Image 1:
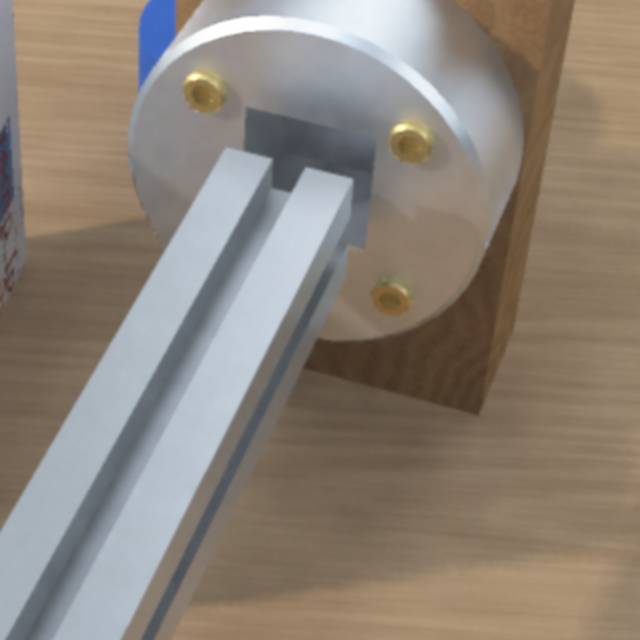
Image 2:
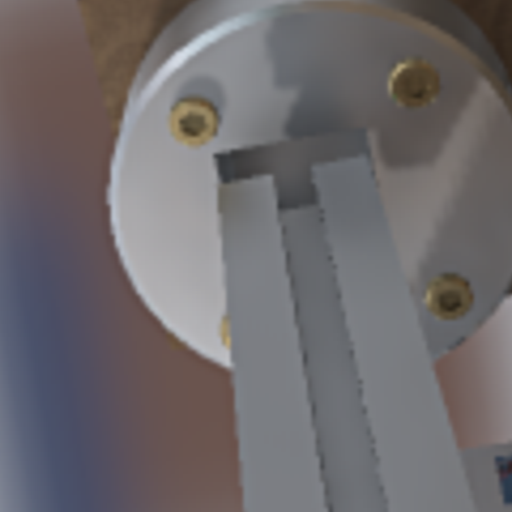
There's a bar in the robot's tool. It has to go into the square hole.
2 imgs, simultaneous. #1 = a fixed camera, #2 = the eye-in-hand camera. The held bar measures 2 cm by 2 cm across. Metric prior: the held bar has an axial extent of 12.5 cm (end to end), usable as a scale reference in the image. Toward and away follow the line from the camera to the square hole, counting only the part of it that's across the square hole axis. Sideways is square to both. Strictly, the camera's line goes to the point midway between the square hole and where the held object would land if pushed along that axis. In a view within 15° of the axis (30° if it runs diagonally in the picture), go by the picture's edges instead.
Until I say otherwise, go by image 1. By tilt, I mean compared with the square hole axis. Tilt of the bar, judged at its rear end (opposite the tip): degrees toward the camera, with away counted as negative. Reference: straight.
-4°
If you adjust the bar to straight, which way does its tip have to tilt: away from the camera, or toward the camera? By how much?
Away from the camera, 4 degrees
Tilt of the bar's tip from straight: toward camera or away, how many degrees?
Toward, 4°
